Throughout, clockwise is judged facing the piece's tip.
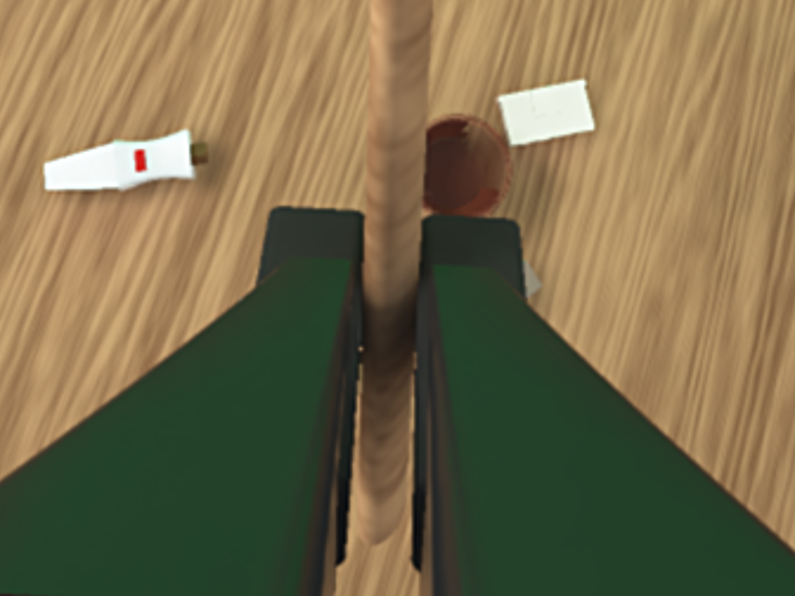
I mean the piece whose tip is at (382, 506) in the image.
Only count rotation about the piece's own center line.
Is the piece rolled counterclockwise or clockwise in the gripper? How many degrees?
counterclockwise, 16 degrees
